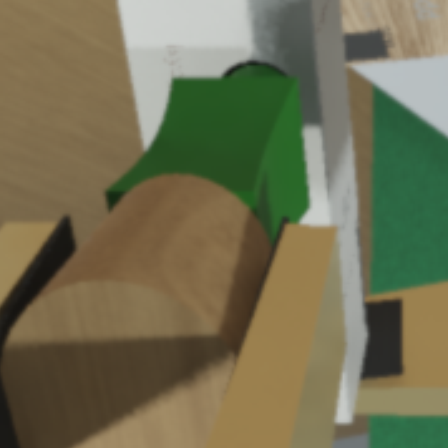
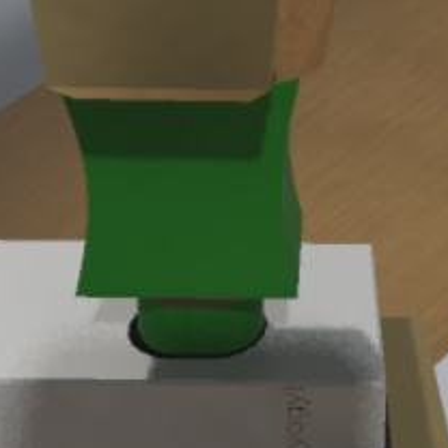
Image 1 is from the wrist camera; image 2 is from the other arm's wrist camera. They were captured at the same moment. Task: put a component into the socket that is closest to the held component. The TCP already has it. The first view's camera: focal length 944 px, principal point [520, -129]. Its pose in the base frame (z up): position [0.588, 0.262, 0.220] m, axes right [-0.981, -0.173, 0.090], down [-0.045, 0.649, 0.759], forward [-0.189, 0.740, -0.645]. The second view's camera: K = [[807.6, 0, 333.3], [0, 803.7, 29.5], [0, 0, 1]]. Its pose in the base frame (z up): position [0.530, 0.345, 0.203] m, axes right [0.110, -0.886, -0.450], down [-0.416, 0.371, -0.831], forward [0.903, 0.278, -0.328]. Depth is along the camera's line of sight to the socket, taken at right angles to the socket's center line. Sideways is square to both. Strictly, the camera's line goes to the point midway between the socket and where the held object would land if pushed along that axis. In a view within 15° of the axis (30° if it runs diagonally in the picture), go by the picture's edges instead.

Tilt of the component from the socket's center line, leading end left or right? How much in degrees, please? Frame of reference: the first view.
right, 0.1°

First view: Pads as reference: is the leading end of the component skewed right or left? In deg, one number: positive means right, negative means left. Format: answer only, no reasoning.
0.0

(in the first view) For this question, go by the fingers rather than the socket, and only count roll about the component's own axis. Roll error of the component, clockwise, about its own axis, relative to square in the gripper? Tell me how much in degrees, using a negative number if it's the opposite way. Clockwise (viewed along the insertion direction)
-0.7

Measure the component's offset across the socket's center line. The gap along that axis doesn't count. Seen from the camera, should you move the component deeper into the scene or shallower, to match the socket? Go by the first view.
Deeper

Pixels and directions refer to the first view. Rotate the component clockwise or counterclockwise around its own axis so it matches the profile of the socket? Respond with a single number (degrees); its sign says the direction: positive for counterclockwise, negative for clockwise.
0.0

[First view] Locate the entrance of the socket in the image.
[258, 105]

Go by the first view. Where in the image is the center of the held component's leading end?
[261, 102]

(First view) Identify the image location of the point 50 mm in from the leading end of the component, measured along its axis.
[136, 399]

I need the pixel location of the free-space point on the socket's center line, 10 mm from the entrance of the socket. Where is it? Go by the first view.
[240, 148]

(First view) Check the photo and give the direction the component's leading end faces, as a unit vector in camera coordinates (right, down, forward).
[0.00, -0.37, 0.93]

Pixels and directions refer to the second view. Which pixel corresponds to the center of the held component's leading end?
[202, 327]

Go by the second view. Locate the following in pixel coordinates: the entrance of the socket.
[198, 325]

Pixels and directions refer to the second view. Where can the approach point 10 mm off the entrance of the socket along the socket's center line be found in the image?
[195, 248]

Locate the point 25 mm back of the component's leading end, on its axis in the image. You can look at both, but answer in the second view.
[195, 124]

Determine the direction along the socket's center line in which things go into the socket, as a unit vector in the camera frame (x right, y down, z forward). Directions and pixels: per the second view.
[-0.02, 0.96, 0.27]

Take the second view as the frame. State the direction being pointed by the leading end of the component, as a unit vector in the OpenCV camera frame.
[-0.02, 0.96, 0.27]

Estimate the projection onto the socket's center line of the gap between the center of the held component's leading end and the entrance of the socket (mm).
0.2 mm

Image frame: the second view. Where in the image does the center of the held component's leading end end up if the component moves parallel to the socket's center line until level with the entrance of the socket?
[202, 328]

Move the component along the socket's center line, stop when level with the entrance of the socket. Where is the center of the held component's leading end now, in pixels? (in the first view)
[261, 102]
